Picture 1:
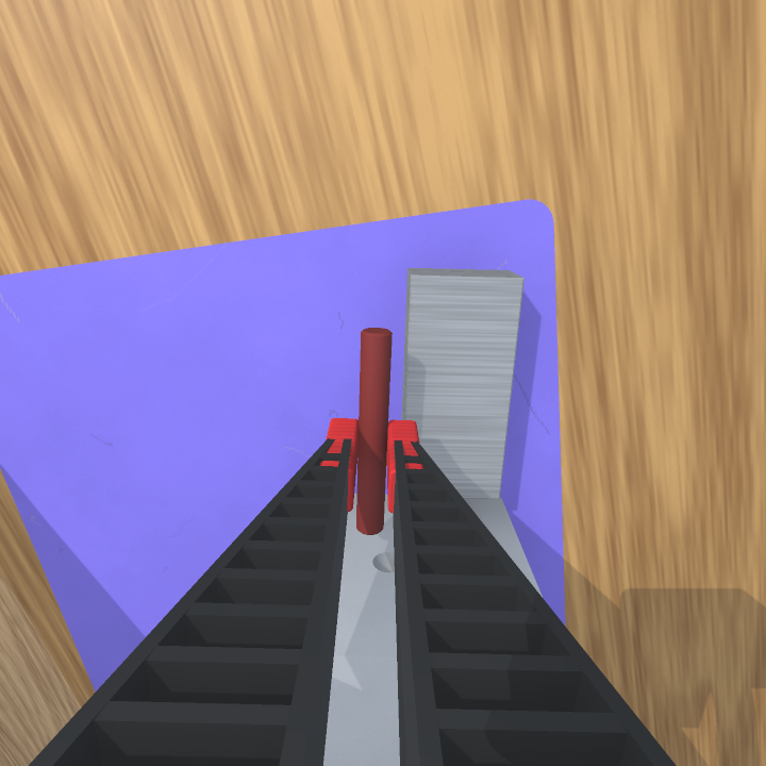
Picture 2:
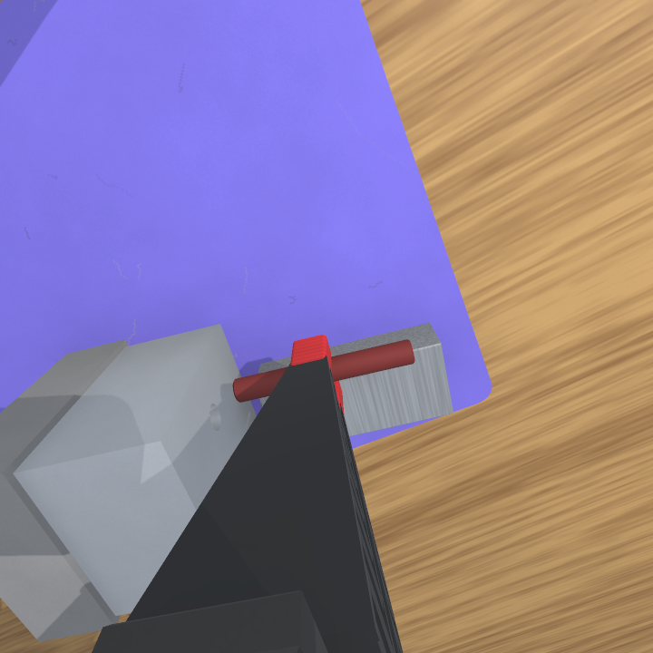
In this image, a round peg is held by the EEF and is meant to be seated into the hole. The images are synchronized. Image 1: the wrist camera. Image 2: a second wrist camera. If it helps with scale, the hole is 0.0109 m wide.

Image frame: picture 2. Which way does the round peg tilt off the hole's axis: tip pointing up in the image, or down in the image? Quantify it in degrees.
0.0 degrees

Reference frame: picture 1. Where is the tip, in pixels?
(369, 528)

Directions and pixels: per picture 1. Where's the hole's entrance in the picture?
(388, 562)

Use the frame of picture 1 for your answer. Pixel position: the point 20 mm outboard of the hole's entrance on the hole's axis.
(390, 512)

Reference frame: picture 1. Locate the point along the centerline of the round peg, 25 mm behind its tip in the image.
(372, 464)

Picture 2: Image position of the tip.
(236, 390)

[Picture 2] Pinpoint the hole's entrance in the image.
(215, 417)

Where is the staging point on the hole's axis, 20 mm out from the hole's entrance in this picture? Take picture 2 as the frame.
(263, 406)

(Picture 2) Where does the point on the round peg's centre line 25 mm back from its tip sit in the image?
(296, 377)

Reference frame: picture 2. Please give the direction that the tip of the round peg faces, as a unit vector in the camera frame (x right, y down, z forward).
[-0.97, 0.23, 0.09]

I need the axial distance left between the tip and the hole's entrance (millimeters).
10

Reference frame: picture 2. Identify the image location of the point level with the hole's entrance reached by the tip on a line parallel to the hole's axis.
(212, 396)

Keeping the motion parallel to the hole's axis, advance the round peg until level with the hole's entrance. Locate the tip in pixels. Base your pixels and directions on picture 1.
(369, 553)
